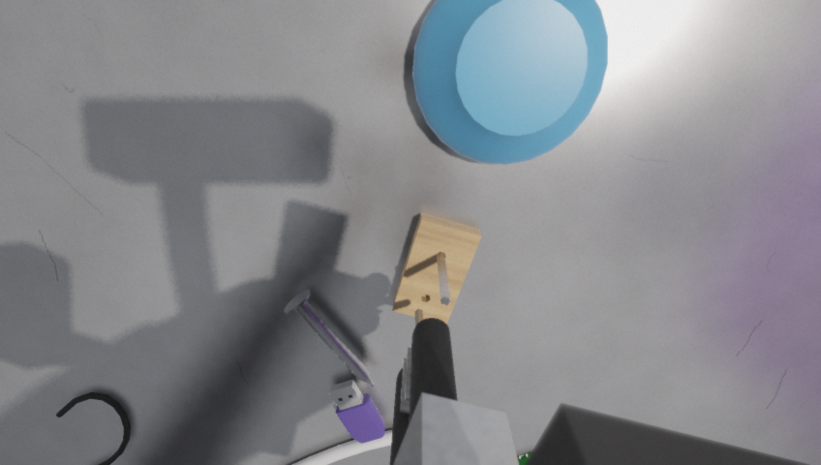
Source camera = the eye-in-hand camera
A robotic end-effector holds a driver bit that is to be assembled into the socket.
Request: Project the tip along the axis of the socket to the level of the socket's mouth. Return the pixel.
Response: [419, 296]
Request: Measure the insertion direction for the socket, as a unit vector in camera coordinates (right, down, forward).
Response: [0.02, -0.39, 0.92]
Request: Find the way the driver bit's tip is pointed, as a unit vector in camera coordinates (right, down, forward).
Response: [-0.02, -0.27, 0.96]
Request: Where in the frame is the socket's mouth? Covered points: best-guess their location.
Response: [425, 298]
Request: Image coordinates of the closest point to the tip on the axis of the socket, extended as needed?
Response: [426, 314]
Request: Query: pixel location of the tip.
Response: [418, 312]
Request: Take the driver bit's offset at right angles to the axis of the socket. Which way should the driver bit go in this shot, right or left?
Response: It should go right.
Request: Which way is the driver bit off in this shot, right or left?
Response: It's off to the left.
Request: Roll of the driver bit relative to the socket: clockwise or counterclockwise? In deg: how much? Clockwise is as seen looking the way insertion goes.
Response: Hard to tell from this view: probably between 16 deg clockwise and 16 deg counterclockwise. A closer look or another angle would help.
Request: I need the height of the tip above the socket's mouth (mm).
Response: 11
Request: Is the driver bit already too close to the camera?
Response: Yes
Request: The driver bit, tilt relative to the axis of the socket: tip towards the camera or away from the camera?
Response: away
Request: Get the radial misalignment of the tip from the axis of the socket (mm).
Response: 3
